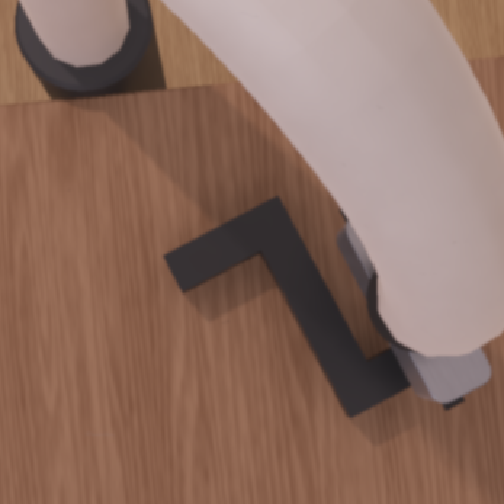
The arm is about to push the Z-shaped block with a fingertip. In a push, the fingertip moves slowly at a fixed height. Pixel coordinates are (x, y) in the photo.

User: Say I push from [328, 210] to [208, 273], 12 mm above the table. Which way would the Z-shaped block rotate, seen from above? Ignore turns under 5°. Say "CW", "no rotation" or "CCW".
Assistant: CCW
